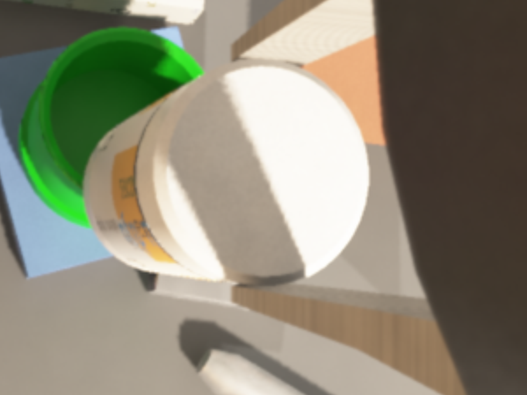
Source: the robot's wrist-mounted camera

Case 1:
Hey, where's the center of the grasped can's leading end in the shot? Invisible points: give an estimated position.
(161, 192)

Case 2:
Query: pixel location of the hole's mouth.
(132, 115)

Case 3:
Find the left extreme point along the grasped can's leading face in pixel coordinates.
(89, 188)

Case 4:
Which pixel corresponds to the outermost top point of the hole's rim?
(133, 38)

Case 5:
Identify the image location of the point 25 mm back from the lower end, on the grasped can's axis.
(185, 188)

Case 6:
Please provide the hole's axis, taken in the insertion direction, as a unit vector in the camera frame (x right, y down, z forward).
[-0.34, 0.11, 0.93]

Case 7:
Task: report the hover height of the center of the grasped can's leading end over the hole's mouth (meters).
0.0078

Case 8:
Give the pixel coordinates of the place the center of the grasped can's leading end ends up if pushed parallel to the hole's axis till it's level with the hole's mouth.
(155, 197)

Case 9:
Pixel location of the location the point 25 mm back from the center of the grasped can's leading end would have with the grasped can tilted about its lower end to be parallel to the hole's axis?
(184, 177)

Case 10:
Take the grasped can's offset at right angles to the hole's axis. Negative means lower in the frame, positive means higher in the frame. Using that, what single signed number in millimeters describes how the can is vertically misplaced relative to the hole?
-23.0 mm

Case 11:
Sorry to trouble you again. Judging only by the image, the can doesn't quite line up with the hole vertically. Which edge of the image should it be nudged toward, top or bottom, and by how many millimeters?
Top, 23.0 mm

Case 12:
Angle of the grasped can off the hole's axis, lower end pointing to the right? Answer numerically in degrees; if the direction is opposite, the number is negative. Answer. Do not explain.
-1

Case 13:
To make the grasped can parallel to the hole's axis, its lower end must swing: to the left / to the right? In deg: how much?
1° right

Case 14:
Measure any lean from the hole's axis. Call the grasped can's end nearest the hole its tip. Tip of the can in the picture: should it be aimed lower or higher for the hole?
lower
